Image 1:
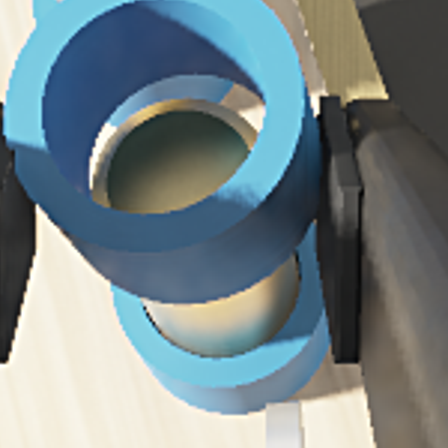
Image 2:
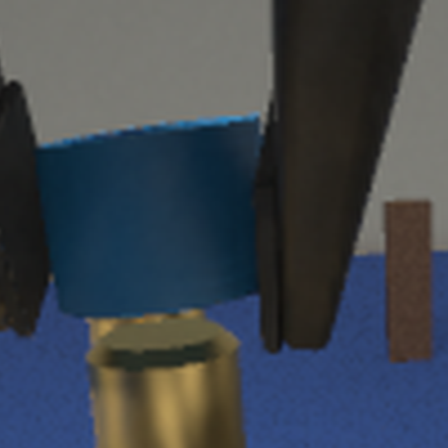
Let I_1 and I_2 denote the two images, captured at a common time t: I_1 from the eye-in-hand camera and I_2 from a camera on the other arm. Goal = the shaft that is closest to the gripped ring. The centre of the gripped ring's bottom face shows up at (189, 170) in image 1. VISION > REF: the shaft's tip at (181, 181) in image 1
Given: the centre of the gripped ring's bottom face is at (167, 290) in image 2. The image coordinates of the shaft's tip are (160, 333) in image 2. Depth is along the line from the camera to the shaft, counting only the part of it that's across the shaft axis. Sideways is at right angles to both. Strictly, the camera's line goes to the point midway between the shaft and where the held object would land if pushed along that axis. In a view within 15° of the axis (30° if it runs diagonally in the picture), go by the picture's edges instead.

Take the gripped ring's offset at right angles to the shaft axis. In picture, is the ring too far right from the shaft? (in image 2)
Yes

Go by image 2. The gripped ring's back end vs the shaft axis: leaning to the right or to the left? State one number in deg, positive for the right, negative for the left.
-3

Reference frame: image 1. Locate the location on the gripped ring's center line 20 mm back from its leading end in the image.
(153, 106)

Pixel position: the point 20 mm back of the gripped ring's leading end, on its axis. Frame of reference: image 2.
(147, 136)

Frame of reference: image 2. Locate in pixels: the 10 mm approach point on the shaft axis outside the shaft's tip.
(154, 258)

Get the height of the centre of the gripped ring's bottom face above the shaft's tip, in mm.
5.8 mm

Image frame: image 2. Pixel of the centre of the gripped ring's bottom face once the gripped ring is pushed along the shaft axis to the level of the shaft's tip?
(171, 334)

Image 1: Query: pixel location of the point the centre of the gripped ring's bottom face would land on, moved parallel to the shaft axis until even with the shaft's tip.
(195, 187)
